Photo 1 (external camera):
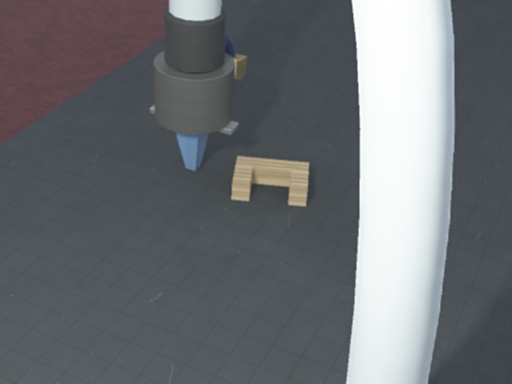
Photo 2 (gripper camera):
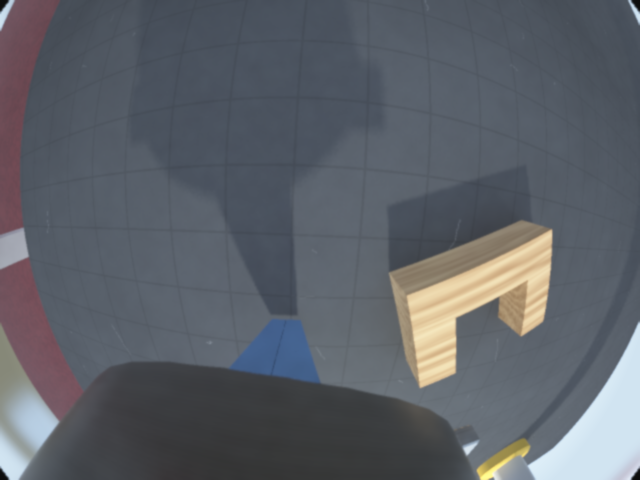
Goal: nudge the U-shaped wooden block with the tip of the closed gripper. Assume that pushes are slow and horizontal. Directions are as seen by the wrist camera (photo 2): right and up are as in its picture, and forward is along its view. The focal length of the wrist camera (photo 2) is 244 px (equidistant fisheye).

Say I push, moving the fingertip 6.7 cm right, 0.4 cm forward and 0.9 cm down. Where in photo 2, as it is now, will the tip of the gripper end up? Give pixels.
(427, 337)

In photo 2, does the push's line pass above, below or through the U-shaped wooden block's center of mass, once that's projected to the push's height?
Below it

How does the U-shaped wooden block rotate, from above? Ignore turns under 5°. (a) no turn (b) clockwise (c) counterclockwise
c

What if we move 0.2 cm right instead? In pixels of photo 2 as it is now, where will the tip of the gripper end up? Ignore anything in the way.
(292, 329)
